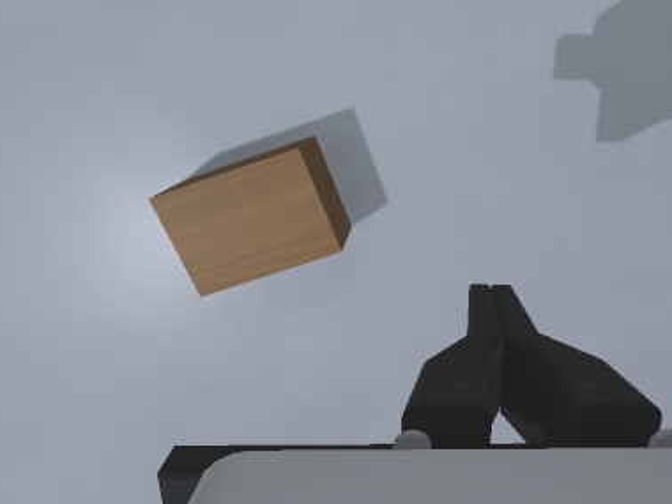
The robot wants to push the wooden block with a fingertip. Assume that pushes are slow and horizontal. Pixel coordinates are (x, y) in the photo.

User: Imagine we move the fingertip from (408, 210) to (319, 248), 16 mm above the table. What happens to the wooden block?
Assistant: It slides, and turns clockwise by about 20° (seen from above).
